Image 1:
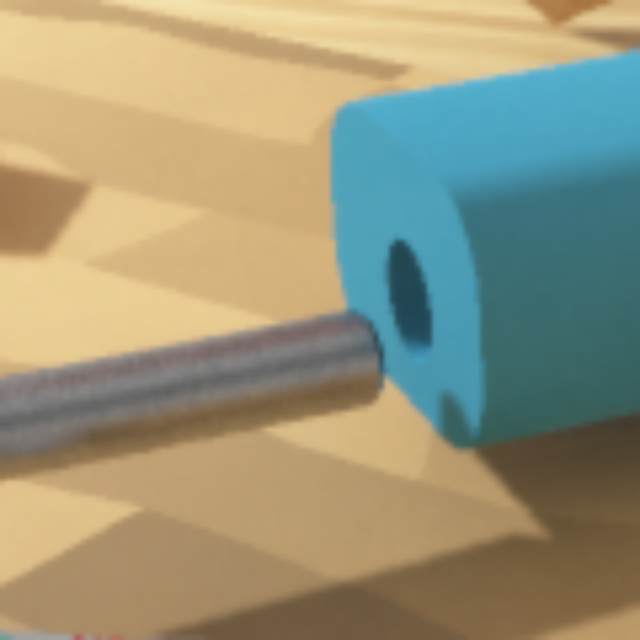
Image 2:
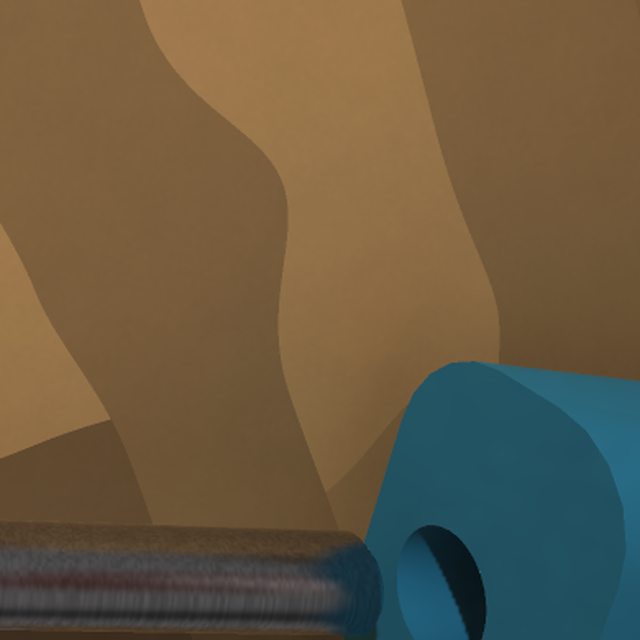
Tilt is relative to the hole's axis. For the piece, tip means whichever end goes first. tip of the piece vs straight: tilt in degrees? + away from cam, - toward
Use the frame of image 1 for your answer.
+3°
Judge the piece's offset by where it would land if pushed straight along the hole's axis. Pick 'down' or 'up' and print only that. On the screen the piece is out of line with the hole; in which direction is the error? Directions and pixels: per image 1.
down
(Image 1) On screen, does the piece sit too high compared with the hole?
No
